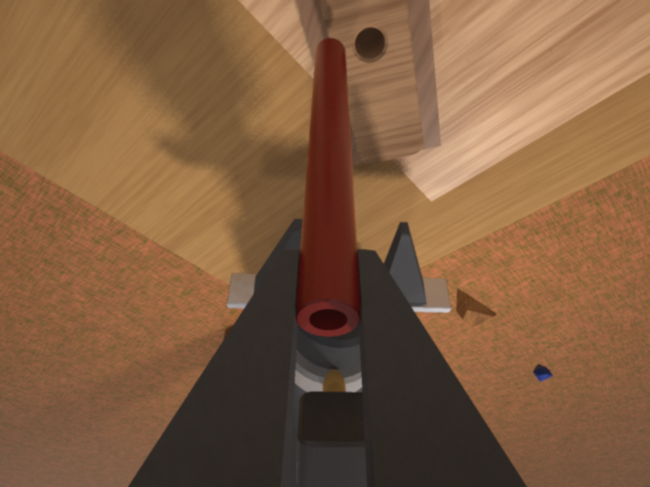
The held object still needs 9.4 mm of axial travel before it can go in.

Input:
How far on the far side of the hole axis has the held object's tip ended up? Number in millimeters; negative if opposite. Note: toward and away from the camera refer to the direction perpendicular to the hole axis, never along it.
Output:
-2.1

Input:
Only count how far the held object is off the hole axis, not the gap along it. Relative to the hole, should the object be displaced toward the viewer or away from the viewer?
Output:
Away from the viewer

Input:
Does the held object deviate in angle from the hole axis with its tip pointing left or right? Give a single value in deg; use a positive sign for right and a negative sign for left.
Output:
0.1

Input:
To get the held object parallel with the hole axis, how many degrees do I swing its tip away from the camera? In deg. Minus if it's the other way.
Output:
-0.6

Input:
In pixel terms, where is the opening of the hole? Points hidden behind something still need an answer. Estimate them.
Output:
(370, 44)

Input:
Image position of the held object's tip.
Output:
(330, 53)

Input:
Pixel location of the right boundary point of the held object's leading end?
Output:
(345, 51)

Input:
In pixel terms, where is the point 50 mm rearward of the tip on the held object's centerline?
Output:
(329, 124)

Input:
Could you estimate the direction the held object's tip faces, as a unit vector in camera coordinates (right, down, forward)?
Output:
[0.00, -0.71, 0.70]

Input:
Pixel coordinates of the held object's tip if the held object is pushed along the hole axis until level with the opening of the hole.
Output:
(330, 43)
